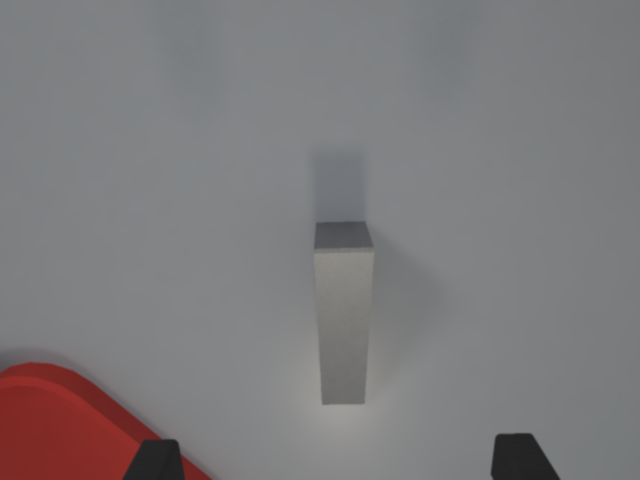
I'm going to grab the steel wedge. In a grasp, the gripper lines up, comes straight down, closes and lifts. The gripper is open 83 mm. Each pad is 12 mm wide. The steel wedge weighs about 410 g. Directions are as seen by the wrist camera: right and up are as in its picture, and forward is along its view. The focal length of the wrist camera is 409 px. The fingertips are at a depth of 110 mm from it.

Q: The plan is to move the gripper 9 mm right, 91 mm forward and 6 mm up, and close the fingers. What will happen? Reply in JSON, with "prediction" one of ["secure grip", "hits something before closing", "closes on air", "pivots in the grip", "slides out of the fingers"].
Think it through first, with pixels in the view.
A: Open fingertips: (262, 349) and (432, 345)
Their height above the table: 17 mm
Way in: clear.
The fingers overlap it by 4 mm from their tips.
Width at the pads: 23 mm
Once gripped, the pads press on it head-on.
Weight: about 410 g
Center of mass: (342, 304), 21 mm horizontally from the middle of where it's gripped
The pads can hold that.
Answer: {"prediction": "secure grip"}
